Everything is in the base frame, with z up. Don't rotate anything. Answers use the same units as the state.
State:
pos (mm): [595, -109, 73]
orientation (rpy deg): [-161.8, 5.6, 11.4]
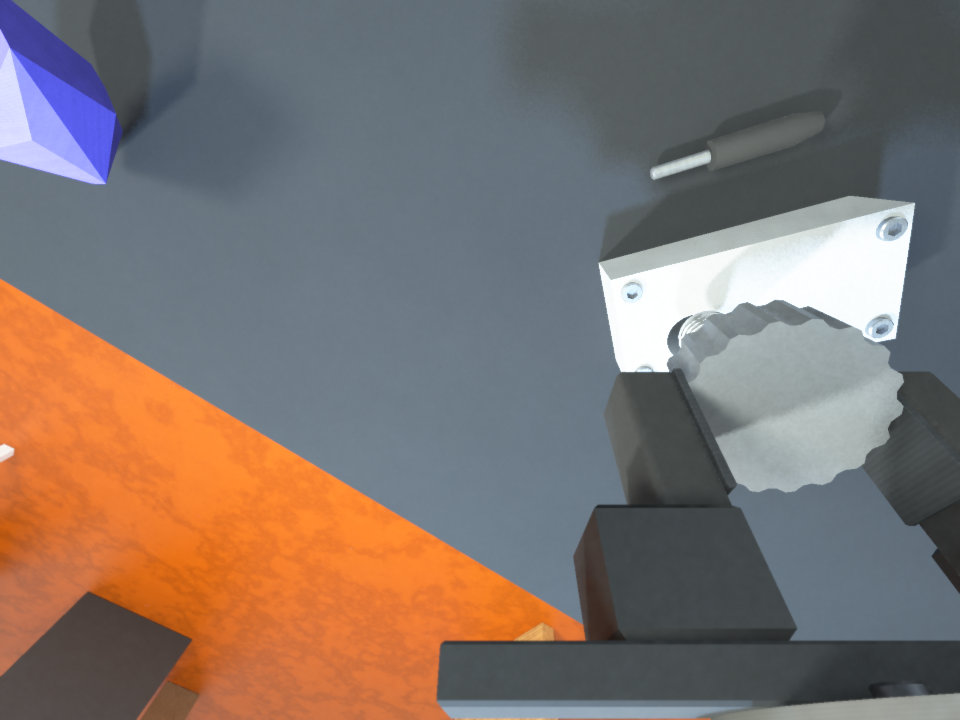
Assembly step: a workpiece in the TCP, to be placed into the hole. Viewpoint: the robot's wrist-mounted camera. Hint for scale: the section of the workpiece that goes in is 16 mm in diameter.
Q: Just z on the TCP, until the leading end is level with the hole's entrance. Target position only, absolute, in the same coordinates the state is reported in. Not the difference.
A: [595, -109, 62]
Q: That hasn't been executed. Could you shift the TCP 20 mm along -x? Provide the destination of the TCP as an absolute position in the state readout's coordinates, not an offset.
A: [575, -109, 73]
